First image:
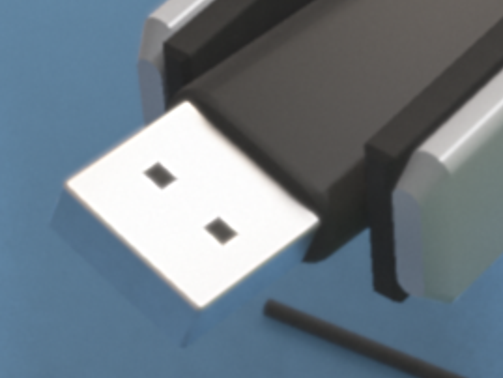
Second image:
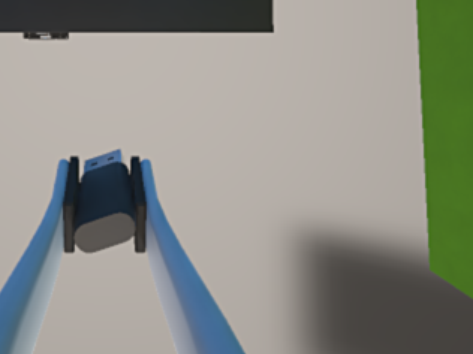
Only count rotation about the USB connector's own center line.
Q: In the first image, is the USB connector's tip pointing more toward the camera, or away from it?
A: toward
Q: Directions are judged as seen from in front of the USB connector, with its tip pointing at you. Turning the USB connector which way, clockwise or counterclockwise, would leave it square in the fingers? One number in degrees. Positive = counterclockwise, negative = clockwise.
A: +19
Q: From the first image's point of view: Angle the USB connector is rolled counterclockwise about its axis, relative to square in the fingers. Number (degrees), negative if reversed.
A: -19
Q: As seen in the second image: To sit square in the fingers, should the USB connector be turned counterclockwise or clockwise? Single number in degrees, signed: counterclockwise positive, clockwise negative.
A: -19
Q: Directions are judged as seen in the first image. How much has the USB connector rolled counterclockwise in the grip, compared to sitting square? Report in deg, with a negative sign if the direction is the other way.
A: -19
